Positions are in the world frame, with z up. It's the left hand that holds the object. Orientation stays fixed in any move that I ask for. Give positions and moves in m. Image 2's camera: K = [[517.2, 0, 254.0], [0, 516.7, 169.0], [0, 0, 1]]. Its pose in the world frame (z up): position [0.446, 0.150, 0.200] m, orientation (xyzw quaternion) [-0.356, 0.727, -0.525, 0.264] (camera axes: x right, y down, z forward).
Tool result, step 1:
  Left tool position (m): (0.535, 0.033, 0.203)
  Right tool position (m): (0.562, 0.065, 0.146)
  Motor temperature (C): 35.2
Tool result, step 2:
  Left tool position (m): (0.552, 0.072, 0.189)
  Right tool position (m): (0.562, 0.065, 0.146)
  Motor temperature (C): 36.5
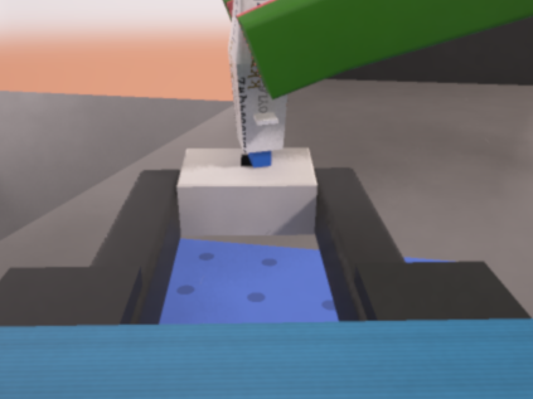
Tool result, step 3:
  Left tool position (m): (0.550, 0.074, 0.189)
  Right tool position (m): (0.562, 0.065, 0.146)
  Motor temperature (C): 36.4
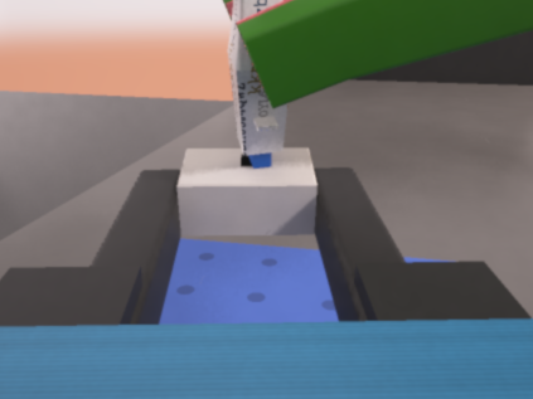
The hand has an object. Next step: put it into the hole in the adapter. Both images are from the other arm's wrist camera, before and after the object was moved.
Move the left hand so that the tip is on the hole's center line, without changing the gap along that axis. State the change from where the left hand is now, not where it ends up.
(0.003, 0.001, 0.000)
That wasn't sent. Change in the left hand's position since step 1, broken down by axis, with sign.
(0.015, 0.041, -0.014)
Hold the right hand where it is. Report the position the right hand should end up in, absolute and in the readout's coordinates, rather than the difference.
(0.562, 0.065, 0.146)
